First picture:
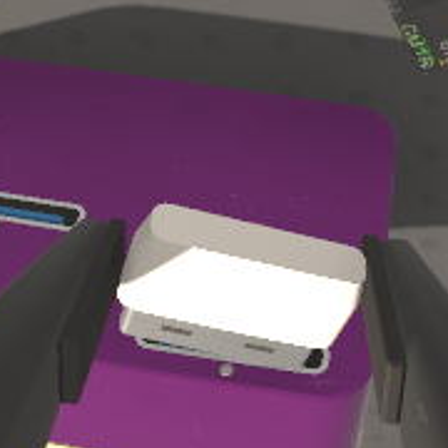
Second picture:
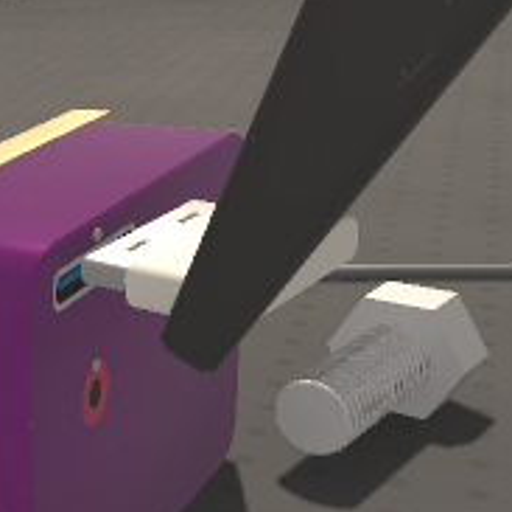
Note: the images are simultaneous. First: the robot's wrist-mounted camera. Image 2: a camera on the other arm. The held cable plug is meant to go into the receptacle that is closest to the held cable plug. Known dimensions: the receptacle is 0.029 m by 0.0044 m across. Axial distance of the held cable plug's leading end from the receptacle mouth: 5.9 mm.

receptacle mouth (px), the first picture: [232, 345]
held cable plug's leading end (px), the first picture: [211, 342]
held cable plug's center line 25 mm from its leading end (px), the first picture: [259, 247]
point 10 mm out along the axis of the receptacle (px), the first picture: [233, 307]
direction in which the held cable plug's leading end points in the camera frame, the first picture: [-0.34, 0.65, 0.68]
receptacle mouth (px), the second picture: [96, 265]
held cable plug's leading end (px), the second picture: [140, 239]
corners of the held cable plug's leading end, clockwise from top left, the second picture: [78, 259], [195, 197], [197, 221], [81, 285]
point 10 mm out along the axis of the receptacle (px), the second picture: [160, 274]
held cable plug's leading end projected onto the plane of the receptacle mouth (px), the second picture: [103, 235]
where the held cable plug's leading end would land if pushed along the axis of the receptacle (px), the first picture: [211, 364]

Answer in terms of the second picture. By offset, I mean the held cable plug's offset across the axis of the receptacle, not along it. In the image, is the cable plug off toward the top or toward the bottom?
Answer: Top

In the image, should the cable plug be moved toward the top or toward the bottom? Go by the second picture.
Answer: Bottom

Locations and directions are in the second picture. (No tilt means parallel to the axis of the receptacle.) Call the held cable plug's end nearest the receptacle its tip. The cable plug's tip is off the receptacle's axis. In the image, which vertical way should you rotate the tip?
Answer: Down

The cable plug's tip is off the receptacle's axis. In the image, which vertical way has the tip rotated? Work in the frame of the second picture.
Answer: Up

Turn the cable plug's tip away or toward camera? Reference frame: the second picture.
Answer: toward

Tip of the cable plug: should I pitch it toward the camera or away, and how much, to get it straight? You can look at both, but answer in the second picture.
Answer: Toward, 15°

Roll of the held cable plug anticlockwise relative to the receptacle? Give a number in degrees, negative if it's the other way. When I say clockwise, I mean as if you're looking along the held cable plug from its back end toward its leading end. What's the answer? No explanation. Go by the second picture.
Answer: +6

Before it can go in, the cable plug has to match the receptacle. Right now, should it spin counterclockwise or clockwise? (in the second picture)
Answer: clockwise

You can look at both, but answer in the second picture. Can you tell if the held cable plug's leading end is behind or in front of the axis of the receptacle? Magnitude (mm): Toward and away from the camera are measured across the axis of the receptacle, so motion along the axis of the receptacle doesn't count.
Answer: behind, 1.0 mm

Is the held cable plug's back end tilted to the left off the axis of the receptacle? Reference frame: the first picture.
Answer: no
